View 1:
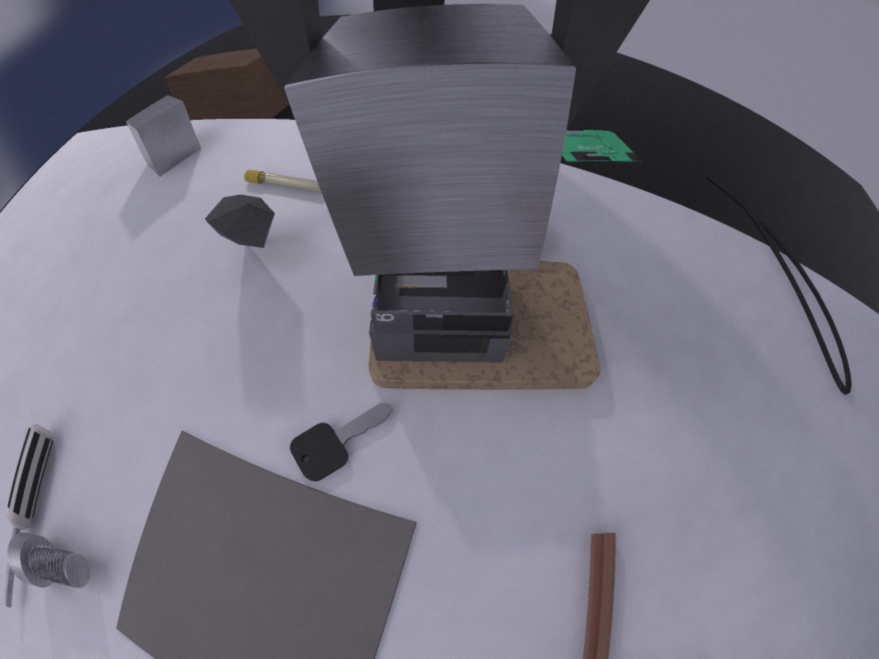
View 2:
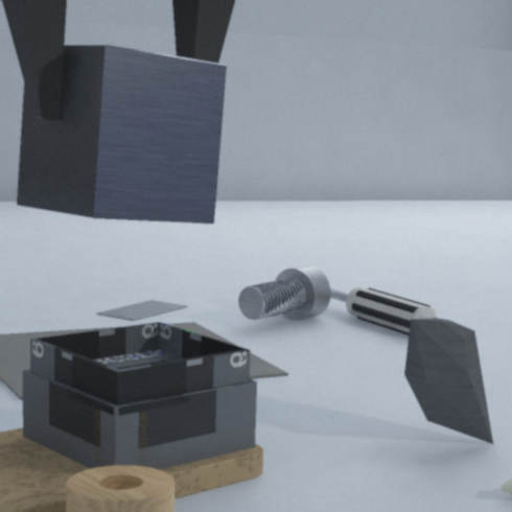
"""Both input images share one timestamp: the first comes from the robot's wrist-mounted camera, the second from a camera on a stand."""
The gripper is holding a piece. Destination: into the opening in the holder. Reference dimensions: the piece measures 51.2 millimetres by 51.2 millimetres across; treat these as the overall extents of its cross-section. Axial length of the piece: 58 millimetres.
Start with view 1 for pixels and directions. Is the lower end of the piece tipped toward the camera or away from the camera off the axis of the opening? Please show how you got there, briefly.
If it were straight, the piece would be seen about 49° from end-on
It's seen about 48° from end-on
Its rear end leans 49 - 48 = 1° toward the camera, so its lower end points away from the camera
Answer: away

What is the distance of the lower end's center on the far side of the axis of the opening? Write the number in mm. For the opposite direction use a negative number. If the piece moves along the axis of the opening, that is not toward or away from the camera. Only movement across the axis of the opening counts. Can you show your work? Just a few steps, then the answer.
View 1: lower end at [444, 209], opening at [442, 260]
View 2: lower end at [115, 215], opening at [140, 343]
Let g be the gap along the axis, d the offset away from view 1's camera, and s the offset to the right in view 1
s ≈ -0.1 mm
In view 1 it looks 16.3 mm out along the axis: 0.67 g + 0.74 d = 16.3
In view 2 it looks 47.3 mm out along the axis: 0.97 g - 0.19 d - 0.12 s = 47.3
Solving: g = 45.1 mm, d = -18.8 mm
Answer: -18.8

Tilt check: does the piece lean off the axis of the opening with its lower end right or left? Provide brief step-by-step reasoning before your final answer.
Lower end at [444, 209]
50 mm back along its center line: [432, 58]
If it were straight, that would be at [452, 56]
The difference has a component of 19.6 px left
At about 4.32 px/mm, that's 19.6 / 4.32 = 4.5 mm
Its rear end leans asin(4.5 / 50) = 5° that way, so its lower end points right
Answer: right
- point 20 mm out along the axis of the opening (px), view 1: [443, 226]
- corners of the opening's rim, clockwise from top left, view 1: [385, 218], [497, 220], [510, 312], [374, 310]
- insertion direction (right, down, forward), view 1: [-0.02, 0.51, 0.86]
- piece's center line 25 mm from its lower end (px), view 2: [120, 146]
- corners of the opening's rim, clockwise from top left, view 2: [35, 338], [159, 322], [245, 349], [118, 369]
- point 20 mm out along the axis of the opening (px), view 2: [141, 290]
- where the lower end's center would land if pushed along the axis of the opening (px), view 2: [114, 334]
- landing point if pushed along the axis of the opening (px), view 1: [440, 293]

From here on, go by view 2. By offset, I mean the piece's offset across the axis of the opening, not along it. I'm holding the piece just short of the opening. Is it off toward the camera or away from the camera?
It's off away from the camera.

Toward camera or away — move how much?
15.7 mm toward the camera.

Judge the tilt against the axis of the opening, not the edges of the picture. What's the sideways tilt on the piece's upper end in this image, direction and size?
Right, 3°

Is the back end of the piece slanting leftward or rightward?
It slants rightward.
